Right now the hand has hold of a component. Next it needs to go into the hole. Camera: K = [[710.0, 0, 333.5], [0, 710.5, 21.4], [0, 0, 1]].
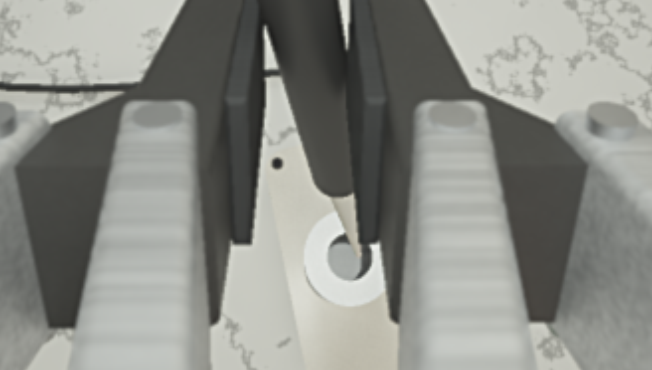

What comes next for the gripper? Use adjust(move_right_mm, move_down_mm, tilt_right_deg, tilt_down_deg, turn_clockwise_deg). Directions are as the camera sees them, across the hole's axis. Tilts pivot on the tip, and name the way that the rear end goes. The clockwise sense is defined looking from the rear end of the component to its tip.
adjust(0.0, -1.4, 8, 16, 0)

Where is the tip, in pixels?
x=358, y=254

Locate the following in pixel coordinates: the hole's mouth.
x=349, y=256

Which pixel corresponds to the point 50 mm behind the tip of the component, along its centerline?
x=339, y=171

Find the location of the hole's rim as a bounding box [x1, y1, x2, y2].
[327, 232, 372, 280]

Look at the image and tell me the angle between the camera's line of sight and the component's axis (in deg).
19 degrees

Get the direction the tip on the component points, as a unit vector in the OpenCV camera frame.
[0.11, 0.59, 0.80]

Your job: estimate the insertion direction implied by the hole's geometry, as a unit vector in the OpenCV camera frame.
[-0.04, 0.36, 0.93]

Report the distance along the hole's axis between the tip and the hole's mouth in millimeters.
Unclear when looking along the axis: roughly 29 to 52 mm. A side view would settle it.

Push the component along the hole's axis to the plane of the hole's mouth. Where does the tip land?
x=350, y=261
